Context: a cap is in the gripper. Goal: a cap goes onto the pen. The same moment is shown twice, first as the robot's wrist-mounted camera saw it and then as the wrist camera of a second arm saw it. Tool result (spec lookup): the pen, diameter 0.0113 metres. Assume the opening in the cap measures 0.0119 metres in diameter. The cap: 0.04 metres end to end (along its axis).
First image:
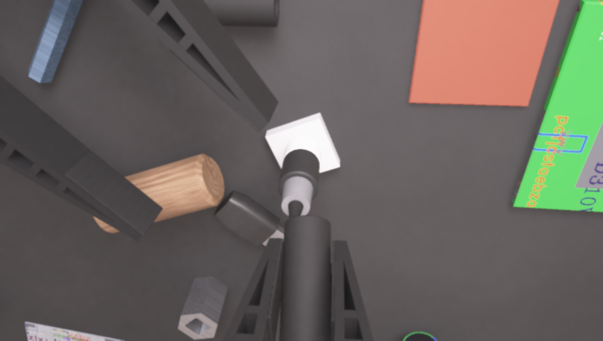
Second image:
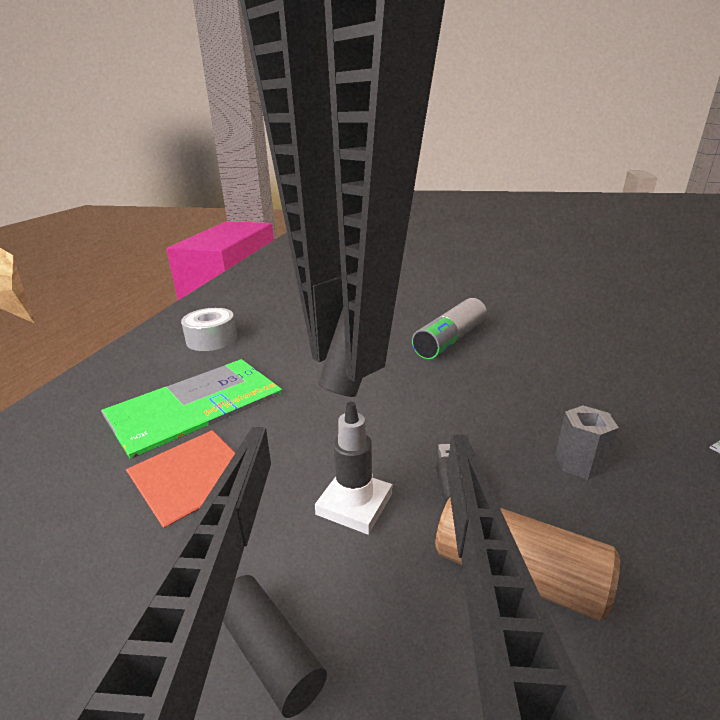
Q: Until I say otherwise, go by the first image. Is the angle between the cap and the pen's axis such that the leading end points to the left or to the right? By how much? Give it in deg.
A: 5° left
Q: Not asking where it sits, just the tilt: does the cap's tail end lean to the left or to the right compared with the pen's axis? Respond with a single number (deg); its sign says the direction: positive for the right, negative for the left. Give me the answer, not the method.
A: 5
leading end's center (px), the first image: [307, 223]
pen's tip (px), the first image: [294, 219]
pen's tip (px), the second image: [350, 404]
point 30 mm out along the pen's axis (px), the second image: [348, 332]
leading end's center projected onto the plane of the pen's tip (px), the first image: [308, 213]
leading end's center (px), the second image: [336, 389]
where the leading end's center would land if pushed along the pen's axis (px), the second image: [337, 401]
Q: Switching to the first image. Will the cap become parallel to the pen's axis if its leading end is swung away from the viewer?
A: yes
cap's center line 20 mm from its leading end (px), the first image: [306, 284]
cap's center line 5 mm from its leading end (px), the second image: [341, 377]
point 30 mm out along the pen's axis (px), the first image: [285, 284]
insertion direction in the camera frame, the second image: [0.03, 0.88, 0.48]
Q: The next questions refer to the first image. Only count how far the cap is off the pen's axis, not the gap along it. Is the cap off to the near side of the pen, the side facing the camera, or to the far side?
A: near
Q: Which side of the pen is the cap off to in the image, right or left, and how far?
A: Right, 4.7 mm
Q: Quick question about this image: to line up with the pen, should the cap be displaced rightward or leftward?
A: It should be displaced leftward.
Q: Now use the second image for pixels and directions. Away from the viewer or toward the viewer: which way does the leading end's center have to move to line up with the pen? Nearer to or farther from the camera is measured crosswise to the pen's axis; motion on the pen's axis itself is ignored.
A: toward
